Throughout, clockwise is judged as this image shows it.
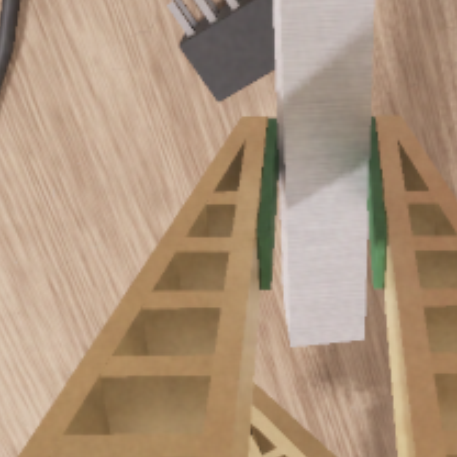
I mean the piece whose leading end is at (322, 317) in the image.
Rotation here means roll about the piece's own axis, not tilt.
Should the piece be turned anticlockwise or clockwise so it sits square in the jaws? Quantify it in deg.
7° clockwise
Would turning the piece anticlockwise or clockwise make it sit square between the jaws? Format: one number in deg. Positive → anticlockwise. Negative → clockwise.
-7
